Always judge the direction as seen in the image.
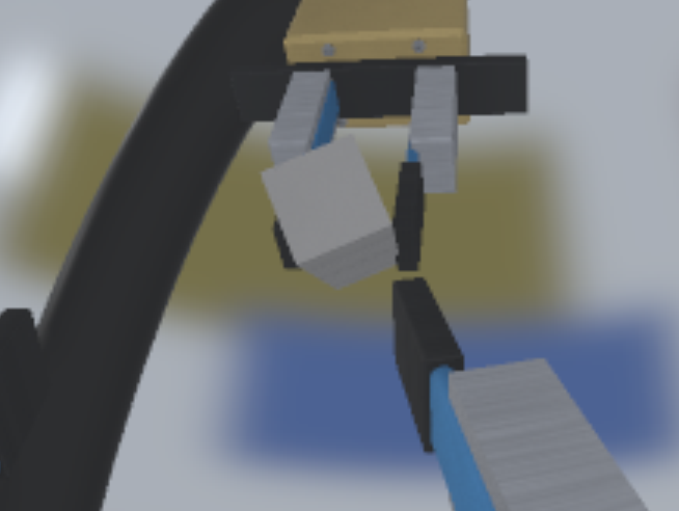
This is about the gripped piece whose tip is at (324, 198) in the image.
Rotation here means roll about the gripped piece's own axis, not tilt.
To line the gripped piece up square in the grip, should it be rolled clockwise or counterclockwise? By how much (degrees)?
Clockwise, 24°
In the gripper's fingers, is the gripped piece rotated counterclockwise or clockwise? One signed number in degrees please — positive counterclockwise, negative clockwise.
+24
